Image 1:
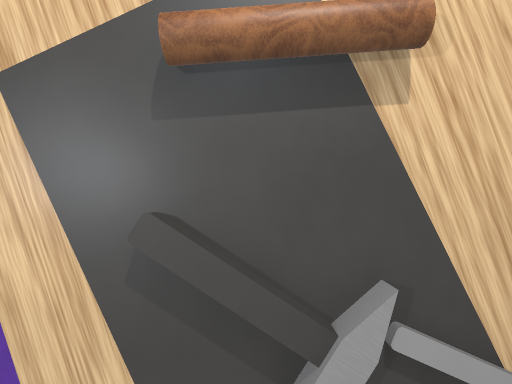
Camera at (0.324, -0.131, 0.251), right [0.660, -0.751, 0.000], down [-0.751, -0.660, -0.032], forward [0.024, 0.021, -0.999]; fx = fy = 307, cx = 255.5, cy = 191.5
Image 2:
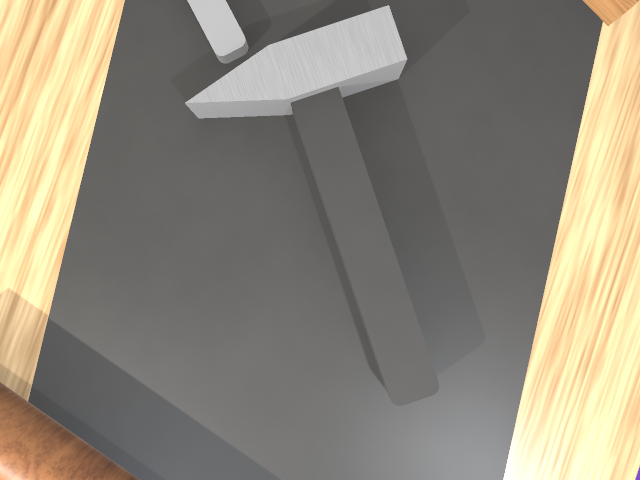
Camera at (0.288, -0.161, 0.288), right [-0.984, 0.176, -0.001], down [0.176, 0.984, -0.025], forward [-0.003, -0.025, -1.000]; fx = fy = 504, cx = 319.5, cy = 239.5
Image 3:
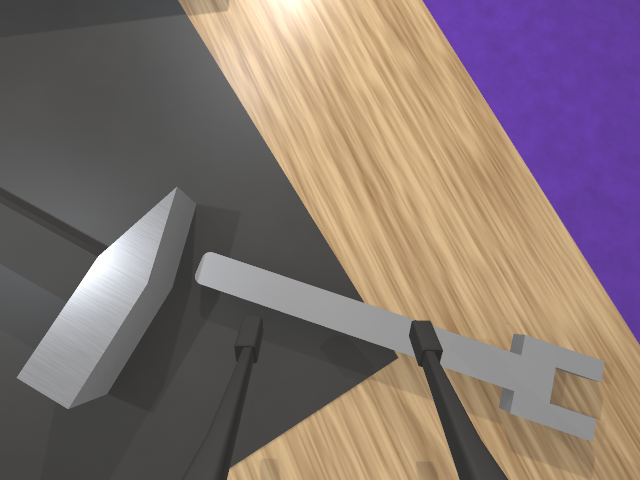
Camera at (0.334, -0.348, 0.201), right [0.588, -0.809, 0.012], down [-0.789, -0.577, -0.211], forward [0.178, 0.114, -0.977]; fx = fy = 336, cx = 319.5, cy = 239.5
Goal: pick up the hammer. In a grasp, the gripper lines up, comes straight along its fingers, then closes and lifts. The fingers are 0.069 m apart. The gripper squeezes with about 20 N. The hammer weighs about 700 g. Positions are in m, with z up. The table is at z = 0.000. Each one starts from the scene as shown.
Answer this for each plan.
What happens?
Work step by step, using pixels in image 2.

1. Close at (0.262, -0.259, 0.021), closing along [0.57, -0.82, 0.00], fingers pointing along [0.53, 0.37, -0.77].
Open fingertips: (290, 17) and (381, 107)
Their height above the table: 0.021 m
Way in: clear.
The fingers overlap it by 0.015 m from their tips.
Width at the pads: 0.041 m
Once gripped, the pads press on it about 25° from head-on.
Weight: about 700 g
Center of mass: (317, 86)
That's more twist than the pads can resist.
Answer: It swings in the fingers, since they grip too far from its center of mass.

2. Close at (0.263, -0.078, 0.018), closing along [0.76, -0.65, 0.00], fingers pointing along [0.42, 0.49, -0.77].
Open fingertips: (337, 365) and (449, 430)
Their height above the table: 0.018 m
Way in: clear.
The fingers overlap it by 0.009 m from their tips.
They meet a corner or a slope.
That's too steep for friction to hold.
Answer: It slips out of the fingers as they lift.
